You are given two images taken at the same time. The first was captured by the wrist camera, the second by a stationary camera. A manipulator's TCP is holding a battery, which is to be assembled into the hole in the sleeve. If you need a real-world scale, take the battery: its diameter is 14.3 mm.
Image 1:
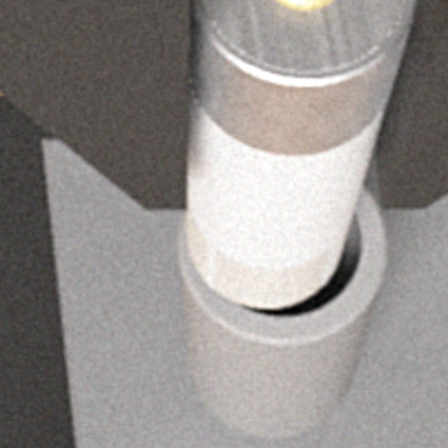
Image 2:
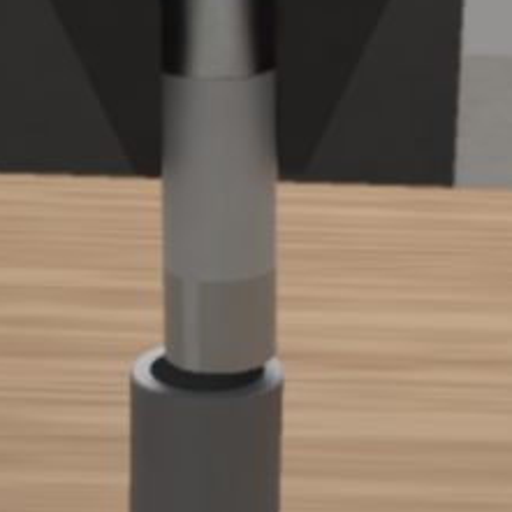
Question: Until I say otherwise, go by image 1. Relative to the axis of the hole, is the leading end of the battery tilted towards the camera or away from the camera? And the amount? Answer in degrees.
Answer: 0.8° away
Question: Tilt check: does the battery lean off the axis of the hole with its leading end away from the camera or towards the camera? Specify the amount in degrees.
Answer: 0.8° away
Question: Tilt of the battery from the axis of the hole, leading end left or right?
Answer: left
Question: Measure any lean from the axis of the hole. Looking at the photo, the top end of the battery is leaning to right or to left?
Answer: right
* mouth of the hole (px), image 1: (282, 240)
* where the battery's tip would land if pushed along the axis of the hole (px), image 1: (264, 240)
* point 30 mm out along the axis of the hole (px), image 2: (211, 141)
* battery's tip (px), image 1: (264, 232)
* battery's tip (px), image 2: (220, 354)
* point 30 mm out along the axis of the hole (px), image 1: (294, 109)
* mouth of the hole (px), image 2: (207, 368)
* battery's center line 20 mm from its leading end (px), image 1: (277, 153)
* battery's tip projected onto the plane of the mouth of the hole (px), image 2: (220, 368)
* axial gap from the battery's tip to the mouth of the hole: 2.0 mm
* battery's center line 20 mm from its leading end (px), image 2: (219, 202)
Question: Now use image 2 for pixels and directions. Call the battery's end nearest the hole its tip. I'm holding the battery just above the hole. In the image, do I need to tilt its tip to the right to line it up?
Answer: No
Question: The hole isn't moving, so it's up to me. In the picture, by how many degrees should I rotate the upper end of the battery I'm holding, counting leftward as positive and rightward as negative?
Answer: -1.6°
